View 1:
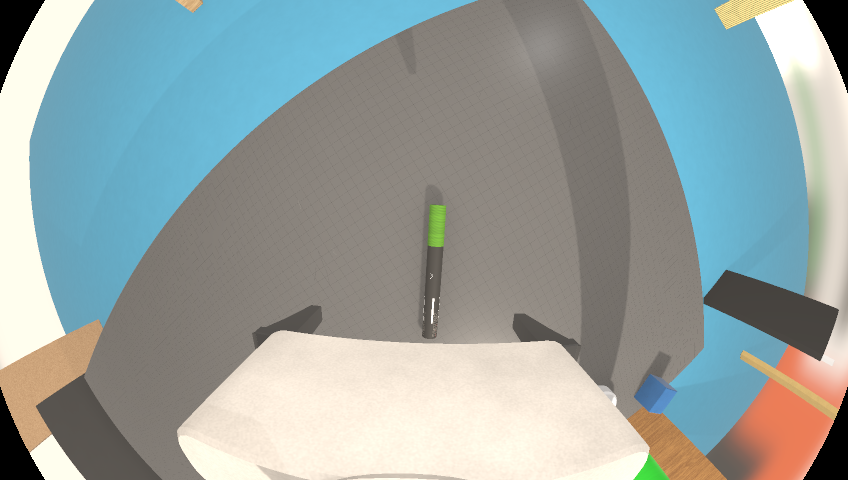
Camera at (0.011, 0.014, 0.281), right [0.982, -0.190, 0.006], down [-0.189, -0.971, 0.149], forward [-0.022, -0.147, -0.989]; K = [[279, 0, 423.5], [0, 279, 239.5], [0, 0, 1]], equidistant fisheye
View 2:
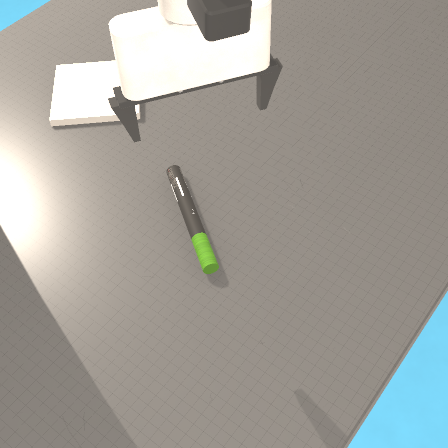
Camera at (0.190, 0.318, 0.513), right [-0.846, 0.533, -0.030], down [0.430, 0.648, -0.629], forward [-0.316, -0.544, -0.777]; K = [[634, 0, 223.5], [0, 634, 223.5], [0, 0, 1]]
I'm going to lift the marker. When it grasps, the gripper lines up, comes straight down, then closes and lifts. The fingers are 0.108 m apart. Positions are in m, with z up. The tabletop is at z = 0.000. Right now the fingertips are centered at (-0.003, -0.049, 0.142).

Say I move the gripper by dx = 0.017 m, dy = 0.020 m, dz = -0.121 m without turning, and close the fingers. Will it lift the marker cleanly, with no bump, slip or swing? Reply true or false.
false
